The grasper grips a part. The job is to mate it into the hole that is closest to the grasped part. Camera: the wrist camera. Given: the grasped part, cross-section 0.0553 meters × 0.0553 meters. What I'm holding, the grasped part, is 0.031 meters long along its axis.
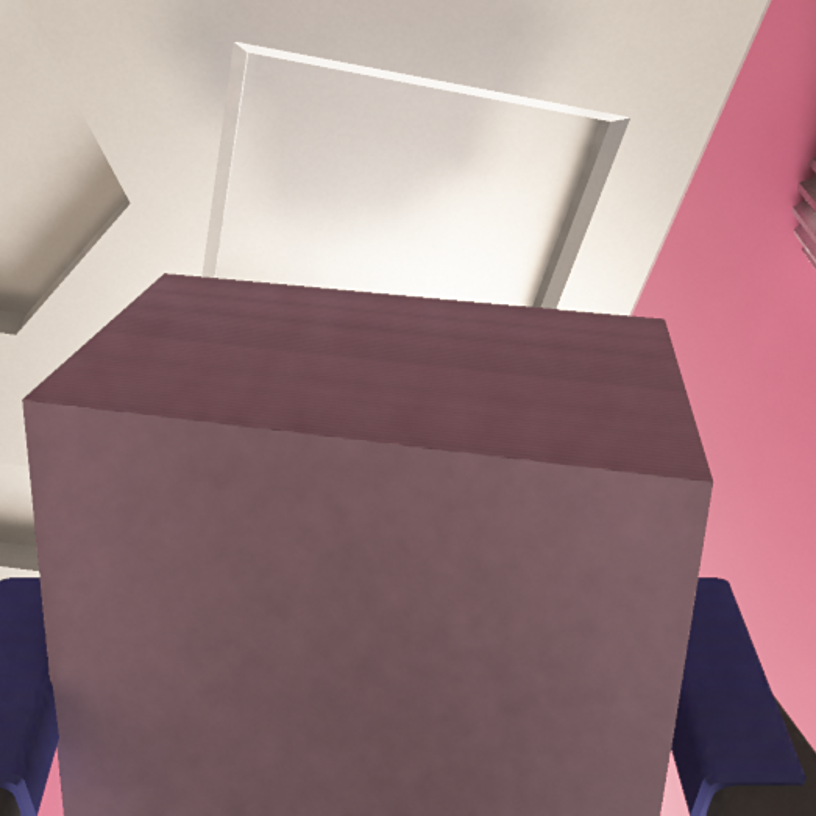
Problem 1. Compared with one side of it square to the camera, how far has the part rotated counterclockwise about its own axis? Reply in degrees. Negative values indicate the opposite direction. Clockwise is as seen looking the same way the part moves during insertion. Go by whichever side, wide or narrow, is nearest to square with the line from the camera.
10.8
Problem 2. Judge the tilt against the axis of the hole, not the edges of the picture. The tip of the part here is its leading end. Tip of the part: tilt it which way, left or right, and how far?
10.0° to the left
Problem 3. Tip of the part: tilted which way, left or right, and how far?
10.0° to the right
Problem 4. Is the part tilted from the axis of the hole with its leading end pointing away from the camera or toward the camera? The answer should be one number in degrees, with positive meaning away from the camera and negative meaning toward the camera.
14.6
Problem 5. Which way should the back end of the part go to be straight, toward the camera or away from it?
Away from the camera, by 14.6°.
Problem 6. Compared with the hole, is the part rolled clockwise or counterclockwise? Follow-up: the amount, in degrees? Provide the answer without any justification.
Counterclockwise, 11.5°
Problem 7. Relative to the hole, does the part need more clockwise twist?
Yes.
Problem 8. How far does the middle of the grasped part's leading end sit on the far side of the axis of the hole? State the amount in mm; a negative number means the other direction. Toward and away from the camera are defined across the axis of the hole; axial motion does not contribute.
3.6
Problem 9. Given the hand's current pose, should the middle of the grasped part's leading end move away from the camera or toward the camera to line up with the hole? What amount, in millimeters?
Toward, 3.6 mm
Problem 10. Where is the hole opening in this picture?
[392, 248]
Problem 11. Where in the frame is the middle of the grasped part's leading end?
[394, 511]
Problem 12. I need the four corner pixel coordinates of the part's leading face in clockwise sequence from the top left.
[164, 272], [664, 318], [609, 733], [182, 662]
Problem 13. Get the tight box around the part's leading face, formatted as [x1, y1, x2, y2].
[164, 272, 664, 733]
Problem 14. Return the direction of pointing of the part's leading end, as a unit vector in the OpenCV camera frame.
[0.19, -0.30, 0.94]
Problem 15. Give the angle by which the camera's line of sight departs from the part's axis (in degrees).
35.4°
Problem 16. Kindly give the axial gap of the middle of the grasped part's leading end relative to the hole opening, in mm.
51.7 mm
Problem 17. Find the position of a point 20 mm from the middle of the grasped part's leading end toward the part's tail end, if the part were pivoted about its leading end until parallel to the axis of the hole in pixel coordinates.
[400, 667]
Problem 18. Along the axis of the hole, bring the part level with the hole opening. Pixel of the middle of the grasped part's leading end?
[385, 267]
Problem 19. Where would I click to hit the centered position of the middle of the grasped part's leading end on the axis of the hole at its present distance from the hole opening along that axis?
[404, 489]
